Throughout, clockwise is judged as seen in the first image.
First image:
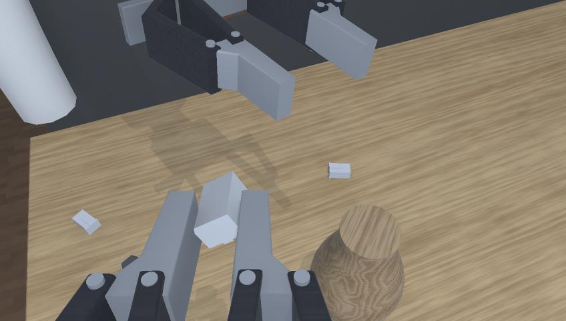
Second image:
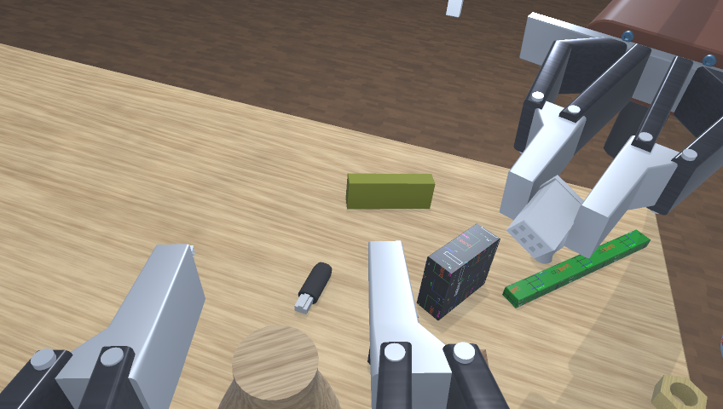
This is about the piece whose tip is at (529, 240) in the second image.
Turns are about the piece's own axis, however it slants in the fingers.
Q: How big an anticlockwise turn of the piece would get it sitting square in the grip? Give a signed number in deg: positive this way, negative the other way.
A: -28

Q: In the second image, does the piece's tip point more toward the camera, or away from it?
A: Toward

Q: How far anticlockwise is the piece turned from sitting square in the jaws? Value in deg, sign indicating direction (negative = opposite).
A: 28
